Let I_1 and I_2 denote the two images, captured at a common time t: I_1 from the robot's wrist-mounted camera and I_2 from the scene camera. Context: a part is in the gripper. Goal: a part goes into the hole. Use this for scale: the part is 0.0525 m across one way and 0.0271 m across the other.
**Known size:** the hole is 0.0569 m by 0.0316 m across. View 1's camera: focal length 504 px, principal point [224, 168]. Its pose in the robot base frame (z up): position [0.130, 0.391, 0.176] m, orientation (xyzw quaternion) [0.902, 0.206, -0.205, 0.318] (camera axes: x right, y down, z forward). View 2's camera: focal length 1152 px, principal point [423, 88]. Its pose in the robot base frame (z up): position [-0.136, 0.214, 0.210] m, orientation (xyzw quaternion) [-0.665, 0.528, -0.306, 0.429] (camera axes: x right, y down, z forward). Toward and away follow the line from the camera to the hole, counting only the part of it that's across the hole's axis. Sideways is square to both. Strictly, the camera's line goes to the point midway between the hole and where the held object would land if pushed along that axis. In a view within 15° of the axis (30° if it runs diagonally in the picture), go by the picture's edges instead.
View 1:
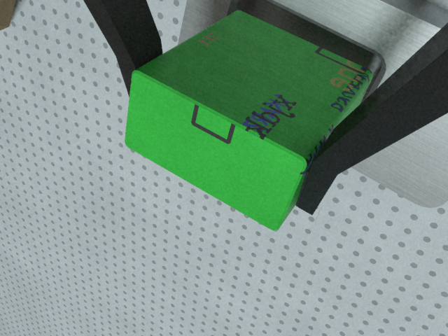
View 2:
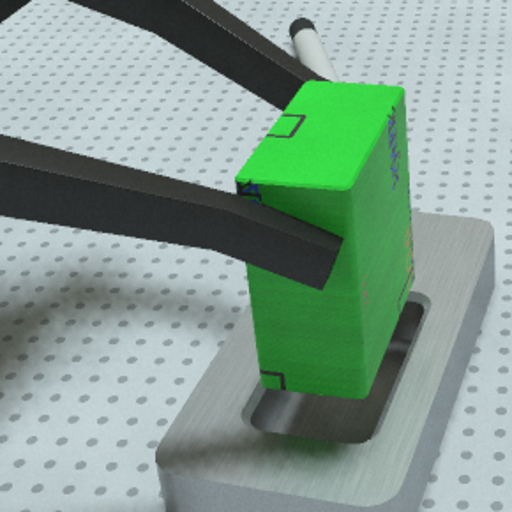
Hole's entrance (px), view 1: [293, 63]
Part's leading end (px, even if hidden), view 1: [291, 72]
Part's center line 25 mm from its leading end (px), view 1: [260, 101]
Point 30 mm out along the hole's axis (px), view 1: [255, 95]
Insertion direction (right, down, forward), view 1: [0.50, -0.49, 0.71]
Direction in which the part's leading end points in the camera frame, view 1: [0.49, -0.50, 0.72]
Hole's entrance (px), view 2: [341, 355]
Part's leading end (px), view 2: [342, 329]
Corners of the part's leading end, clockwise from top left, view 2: [324, 268], [413, 277], [364, 400], [261, 387]
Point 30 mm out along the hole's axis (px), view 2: [332, 260]
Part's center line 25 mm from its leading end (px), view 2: [335, 248]
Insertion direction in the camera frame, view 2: [0.05, 0.90, 0.44]
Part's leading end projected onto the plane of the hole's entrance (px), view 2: [344, 349]
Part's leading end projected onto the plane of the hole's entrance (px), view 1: [298, 66]
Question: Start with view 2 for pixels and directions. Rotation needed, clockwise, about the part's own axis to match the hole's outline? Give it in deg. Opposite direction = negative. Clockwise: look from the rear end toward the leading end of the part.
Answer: +2
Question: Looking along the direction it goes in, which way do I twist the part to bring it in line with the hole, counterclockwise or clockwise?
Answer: Twist it 2° clockwise.
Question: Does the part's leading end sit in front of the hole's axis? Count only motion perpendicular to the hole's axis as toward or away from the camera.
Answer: No
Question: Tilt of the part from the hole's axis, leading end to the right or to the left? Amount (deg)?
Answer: 0°
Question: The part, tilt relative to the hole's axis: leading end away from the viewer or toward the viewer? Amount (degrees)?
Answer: Toward, 1°
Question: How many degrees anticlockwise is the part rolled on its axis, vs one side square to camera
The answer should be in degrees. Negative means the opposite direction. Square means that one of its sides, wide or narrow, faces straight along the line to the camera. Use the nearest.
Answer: -20
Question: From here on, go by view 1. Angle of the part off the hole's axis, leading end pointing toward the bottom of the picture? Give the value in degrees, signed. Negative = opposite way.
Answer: -1
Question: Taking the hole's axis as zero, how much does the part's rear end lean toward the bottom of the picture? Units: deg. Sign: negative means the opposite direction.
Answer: +1
